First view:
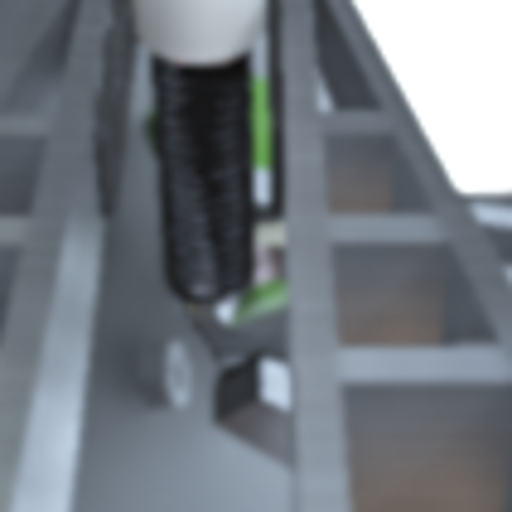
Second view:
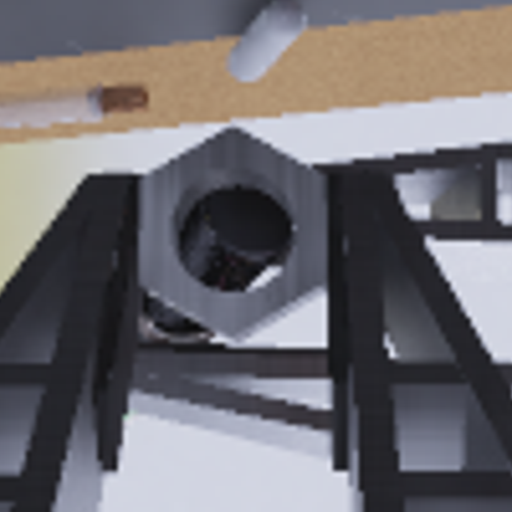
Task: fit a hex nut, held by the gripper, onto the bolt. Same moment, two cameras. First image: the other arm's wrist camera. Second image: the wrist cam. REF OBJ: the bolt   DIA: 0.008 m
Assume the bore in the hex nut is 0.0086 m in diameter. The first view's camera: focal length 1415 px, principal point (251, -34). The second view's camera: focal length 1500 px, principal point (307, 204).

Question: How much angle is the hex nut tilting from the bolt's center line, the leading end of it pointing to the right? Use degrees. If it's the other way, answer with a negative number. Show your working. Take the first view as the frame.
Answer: Leading end at (262, 288)
10 mm back along its center line: (282, 338)
If it were straight, that would be at (263, 369)
The difference has a component of 20.4 px to the right
At about 11.05 px/mm, that's 20.4 / 11.05 = 1.8 mm
Its rear end leans asin(1.8 / 10) = 10° that way, so its leading end points to the left
=> -10

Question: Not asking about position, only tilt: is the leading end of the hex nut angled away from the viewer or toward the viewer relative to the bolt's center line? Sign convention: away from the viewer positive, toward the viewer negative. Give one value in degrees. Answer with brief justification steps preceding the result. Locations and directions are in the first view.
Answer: Leading end at (262, 288)
10 mm back along its center line: (282, 338)
If it were straight, that would be at (263, 369)
The difference has a component of 25.0 px away from the viewer
At about 8.44 px/mm, that's 25.0 / 8.44 = 3.0 mm
Its rear end leans asin(3.0 / 10) = 17° that way, so its leading end points toward the viewer
=> -17

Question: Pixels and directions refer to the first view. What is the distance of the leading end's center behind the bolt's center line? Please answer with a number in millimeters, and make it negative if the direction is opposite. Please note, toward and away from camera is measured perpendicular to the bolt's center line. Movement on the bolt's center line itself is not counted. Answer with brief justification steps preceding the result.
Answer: The first view: leading end at (262, 288), bolt at (210, 275)
The second view: leading end at (237, 243), bolt at (253, 208)
Let g be the gap along the axis, d the offset away from the first view's camera, and s the offset to the right in the first view
s ≈ 4.3 mm
In the first view it looks 1.3 mm out along the axis: 0.71 g - 0.7 d + 0.02 s = 1.3
In the second view it looks 0.7 mm across the axis (right is positive): -0.81 d + 0.59 s = 0.7
Solving: g = 3.9 mm, d = 2.3 mm
=> 2.3
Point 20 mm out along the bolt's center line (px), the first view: (217, 436)
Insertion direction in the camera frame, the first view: [-0.01, -0.85, -0.53]
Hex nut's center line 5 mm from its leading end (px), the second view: (234, 233)
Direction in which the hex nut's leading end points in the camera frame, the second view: [0.00, 0.17, 0.99]
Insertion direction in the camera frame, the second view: [-0.30, 0.33, 0.89]
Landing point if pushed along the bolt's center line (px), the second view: (223, 259)
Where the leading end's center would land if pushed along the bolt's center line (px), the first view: (261, 253)
